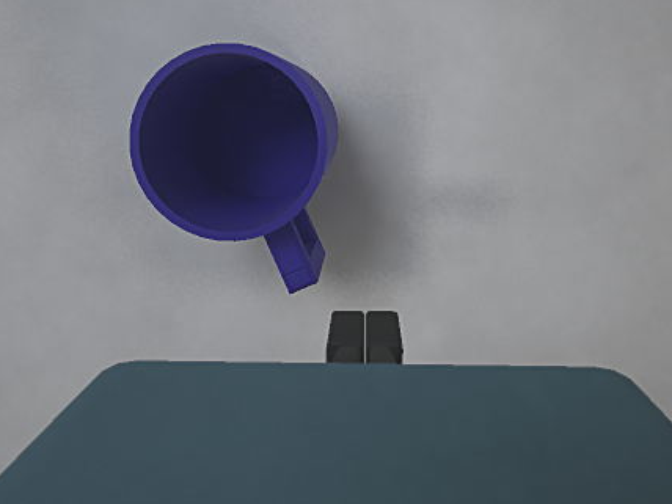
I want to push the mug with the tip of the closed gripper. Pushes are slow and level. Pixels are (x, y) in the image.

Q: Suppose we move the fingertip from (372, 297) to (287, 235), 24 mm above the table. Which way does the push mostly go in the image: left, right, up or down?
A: left

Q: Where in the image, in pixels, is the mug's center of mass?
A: (258, 148)

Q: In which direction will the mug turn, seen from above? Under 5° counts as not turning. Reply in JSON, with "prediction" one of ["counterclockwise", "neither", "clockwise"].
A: {"prediction": "clockwise"}
